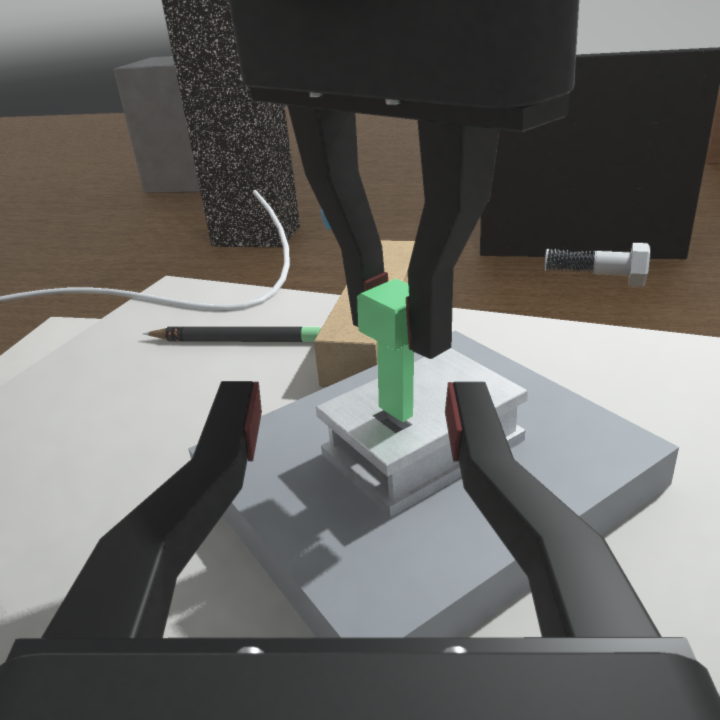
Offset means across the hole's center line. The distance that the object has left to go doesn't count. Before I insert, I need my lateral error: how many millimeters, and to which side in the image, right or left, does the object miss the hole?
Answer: 1.9 mm, right
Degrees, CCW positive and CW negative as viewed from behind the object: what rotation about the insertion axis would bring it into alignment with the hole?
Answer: -6°
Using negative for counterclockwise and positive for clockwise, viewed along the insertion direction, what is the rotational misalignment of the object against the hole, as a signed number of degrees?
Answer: -6°
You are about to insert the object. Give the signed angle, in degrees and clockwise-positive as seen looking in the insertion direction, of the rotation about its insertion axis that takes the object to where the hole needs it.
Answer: +6°
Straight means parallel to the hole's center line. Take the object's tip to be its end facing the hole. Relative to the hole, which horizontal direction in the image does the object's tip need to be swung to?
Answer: Right
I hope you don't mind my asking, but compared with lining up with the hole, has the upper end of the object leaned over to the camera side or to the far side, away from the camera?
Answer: Camera side
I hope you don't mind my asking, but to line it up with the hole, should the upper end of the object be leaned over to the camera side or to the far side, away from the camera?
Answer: Far side
